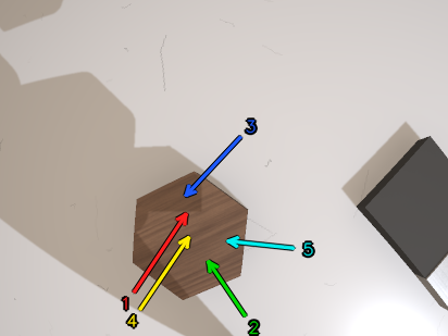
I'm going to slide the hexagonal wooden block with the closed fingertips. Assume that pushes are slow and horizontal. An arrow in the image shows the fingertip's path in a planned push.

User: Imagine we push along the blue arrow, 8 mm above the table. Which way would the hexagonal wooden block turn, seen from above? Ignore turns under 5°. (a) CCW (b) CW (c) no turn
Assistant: a
